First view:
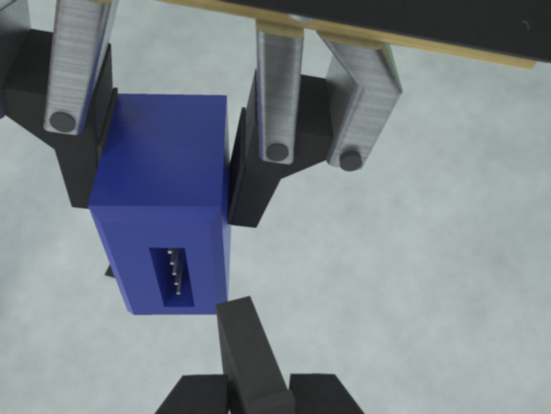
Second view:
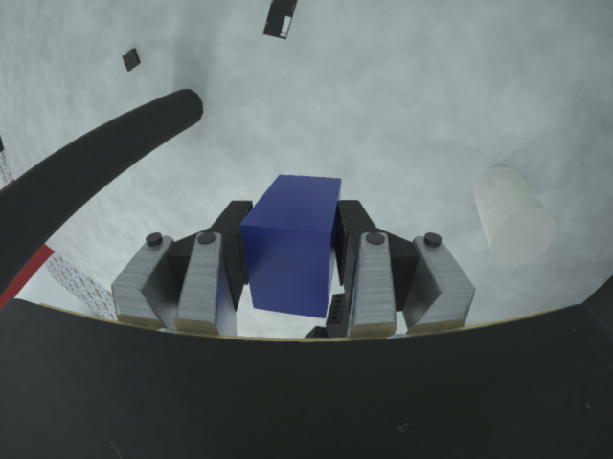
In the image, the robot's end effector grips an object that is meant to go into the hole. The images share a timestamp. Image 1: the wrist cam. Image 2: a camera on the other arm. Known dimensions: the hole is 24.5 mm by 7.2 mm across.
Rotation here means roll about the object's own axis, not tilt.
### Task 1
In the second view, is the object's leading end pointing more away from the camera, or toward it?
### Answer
Toward
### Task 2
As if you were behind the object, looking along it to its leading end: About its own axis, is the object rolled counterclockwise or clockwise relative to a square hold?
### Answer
Counterclockwise
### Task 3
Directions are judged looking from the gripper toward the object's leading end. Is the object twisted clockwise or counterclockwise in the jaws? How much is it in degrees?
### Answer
2 deg counterclockwise
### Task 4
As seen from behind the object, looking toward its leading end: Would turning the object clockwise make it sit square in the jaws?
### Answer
Yes
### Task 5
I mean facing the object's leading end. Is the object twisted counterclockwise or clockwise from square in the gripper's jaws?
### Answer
Clockwise
